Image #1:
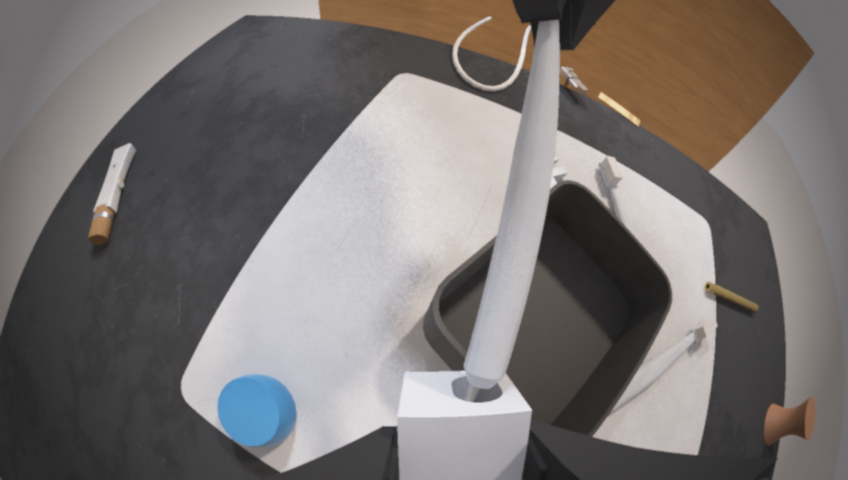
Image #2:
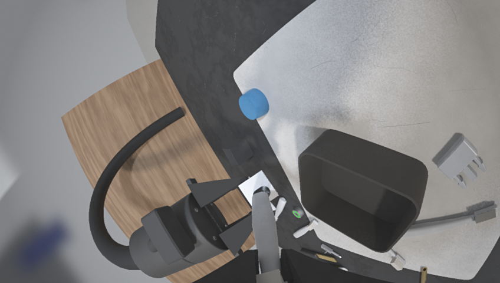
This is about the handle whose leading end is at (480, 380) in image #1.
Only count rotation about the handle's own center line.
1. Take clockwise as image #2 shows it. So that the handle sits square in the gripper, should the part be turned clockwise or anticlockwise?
clockwise
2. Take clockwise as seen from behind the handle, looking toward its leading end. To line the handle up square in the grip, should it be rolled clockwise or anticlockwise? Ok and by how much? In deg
clockwise, 19.5°
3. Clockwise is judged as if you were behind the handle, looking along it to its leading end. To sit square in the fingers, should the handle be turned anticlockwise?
no
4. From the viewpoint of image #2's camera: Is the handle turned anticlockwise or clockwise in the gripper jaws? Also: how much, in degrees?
anticlockwise, 19.5°
